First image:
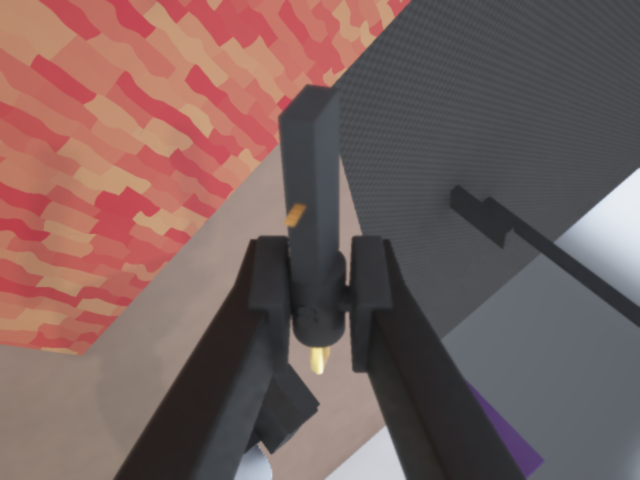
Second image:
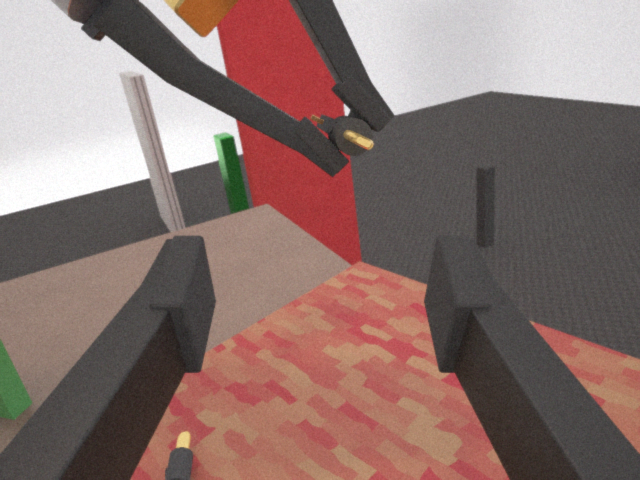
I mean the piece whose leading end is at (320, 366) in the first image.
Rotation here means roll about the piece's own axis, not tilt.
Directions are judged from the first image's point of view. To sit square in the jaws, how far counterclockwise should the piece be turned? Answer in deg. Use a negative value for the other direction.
20

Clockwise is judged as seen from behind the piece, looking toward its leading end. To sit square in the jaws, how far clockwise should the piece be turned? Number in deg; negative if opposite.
-20

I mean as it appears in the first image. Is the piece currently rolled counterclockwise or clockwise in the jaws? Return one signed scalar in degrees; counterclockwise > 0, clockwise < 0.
-20

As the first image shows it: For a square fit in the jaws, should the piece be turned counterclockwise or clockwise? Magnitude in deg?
20° counterclockwise
